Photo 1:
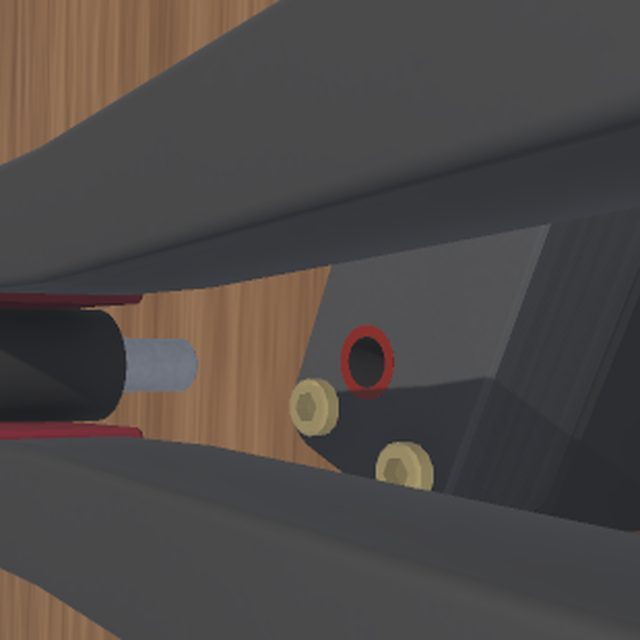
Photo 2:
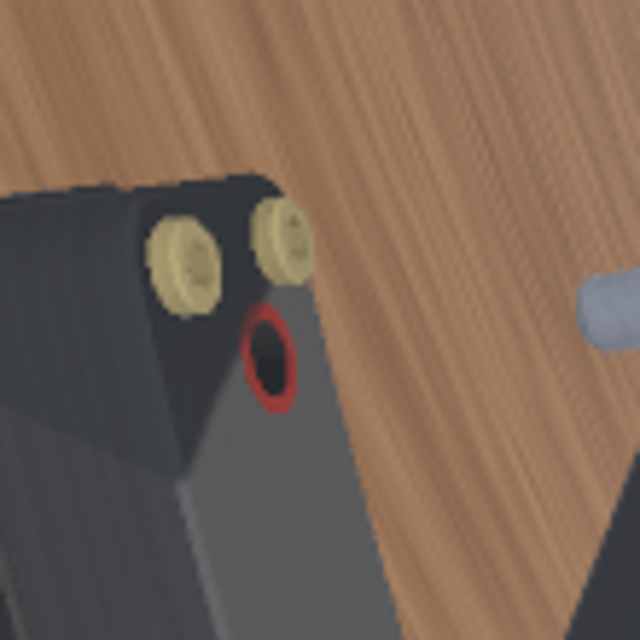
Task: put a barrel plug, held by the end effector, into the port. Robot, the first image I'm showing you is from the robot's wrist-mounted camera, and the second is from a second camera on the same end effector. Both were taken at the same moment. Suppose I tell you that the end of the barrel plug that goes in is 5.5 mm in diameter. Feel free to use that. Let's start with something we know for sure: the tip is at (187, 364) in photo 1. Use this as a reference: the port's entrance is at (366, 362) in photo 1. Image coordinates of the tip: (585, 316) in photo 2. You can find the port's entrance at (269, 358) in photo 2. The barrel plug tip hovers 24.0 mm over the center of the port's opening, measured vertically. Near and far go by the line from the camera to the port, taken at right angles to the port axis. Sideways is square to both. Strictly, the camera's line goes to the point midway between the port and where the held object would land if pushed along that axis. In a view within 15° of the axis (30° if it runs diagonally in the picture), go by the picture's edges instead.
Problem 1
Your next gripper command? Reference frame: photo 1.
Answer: It's lined up and straight, so push it straight in.
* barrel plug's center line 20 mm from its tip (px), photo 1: (17, 365)
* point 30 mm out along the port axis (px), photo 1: (138, 365)
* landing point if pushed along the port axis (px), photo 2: (270, 357)
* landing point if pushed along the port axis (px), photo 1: (365, 362)
